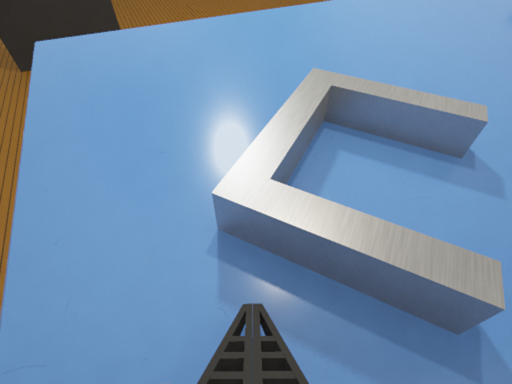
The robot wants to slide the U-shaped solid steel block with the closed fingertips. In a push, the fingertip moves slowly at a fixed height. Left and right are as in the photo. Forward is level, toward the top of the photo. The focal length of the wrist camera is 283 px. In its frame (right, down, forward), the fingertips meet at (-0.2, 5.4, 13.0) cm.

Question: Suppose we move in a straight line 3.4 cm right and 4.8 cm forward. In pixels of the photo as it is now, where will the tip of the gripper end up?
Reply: (312, 223)

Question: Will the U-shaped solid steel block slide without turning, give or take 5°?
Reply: Yes.
